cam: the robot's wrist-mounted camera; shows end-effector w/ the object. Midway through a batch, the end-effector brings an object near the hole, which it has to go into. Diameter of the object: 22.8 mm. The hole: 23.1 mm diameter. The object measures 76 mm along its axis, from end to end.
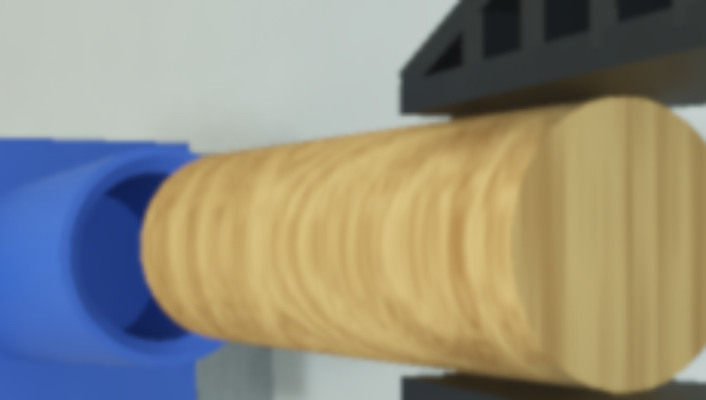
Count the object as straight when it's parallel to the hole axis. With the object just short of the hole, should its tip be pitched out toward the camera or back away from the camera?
Out toward the camera

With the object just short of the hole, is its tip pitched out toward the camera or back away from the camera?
Back away from the camera

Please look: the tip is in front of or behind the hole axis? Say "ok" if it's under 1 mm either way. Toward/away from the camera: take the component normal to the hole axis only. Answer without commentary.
ok

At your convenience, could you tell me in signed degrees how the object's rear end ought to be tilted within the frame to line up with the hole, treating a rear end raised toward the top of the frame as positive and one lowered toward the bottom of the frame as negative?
+3°

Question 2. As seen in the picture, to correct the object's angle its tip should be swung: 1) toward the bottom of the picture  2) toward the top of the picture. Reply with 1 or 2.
1
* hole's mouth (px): (164,255)
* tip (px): (229,246)
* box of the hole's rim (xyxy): [84, 171, 240, 340]
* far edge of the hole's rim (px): (240,245)
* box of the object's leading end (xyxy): [142, 153, 311, 339]
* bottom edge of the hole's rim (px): (176,340)
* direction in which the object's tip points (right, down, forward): [-0.50, 0.01, 0.86]
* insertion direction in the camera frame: [-0.53, 0.07, 0.85]
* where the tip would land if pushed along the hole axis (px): (163,255)
